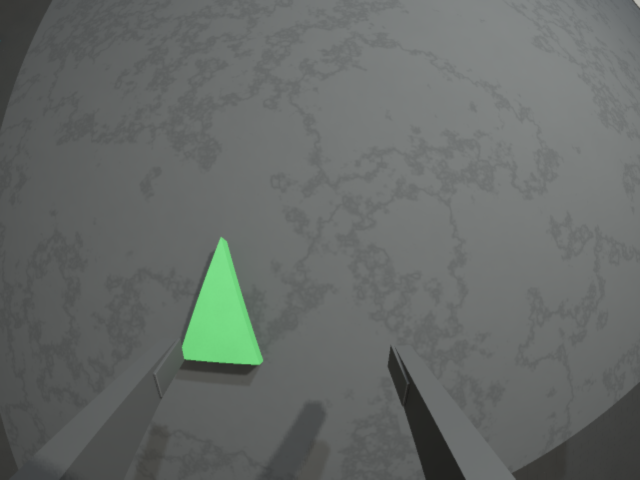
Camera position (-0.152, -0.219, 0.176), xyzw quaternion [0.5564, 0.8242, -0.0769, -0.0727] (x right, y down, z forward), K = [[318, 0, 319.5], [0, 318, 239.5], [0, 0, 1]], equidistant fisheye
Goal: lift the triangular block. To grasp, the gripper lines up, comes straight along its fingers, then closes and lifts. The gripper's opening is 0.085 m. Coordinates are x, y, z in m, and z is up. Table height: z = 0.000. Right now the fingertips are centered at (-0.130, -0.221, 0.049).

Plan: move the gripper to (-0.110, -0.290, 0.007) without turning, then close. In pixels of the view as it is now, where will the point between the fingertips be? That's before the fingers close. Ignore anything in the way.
(164, 324)

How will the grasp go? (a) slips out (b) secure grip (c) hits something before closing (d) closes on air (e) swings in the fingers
c

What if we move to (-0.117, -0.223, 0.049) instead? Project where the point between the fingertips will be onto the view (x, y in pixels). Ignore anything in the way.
(267, 383)

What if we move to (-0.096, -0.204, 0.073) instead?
(289, 468)
